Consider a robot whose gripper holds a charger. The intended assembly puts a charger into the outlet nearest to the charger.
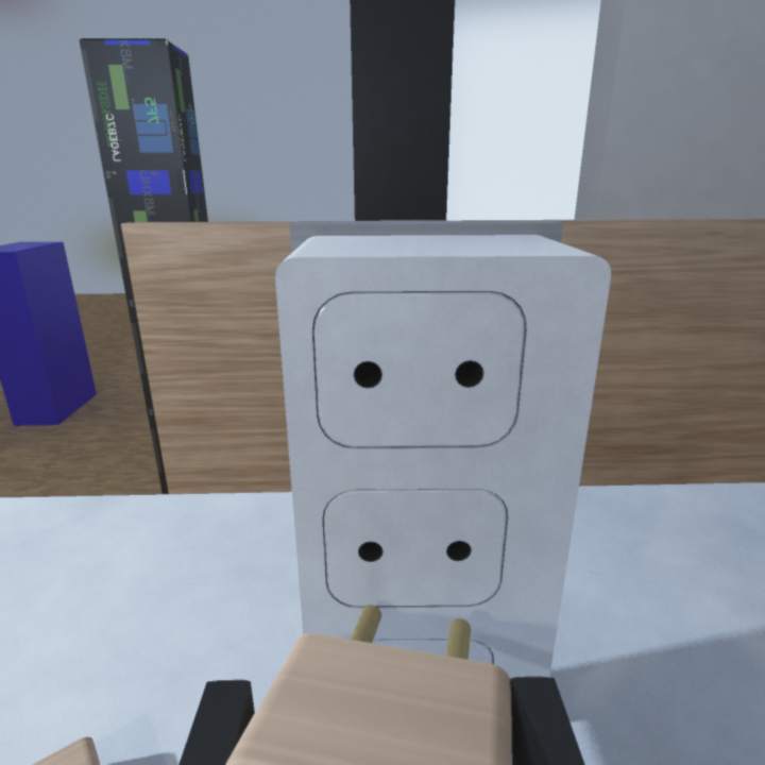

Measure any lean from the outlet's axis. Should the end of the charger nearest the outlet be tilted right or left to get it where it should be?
left
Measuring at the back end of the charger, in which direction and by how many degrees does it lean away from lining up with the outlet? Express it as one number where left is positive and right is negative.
+12°
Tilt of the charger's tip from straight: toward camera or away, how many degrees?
Away, 11°
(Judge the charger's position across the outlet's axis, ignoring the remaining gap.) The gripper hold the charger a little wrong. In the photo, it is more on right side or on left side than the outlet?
Left side
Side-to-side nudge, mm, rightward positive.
1.1 mm
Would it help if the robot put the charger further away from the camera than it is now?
No
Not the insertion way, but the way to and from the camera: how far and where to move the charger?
12.7 mm closer to the camera
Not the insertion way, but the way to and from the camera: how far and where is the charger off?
12.7 mm too far from the camera
